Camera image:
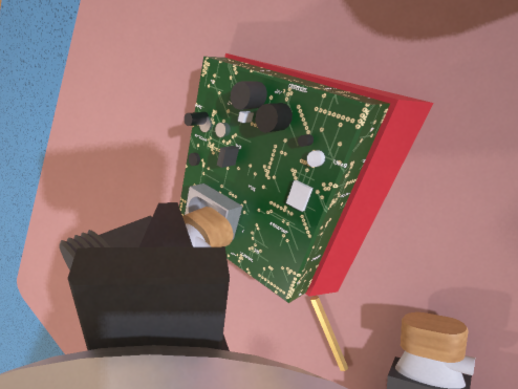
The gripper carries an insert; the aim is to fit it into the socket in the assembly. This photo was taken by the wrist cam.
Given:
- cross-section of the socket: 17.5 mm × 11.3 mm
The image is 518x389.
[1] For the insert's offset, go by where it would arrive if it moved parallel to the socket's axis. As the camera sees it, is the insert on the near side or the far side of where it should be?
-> the near side
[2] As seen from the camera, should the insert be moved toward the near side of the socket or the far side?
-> far
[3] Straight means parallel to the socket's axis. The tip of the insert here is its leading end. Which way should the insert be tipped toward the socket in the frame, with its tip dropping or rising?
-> dropping
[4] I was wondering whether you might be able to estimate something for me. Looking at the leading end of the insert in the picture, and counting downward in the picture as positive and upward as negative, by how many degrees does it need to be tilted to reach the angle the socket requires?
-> +4°
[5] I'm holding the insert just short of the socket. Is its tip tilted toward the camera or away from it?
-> Toward the camera.
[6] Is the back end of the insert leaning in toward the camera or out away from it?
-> away
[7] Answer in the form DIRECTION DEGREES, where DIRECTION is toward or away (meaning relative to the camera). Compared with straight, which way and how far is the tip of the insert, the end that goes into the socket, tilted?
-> toward 11
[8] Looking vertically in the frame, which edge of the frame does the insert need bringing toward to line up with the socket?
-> The top edge
